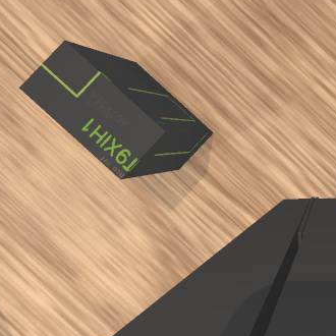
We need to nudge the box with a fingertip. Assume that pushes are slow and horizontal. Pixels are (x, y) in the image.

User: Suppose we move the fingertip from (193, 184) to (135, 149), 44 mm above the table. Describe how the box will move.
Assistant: It slides, and turns clockwise by about 15° (seen from above).
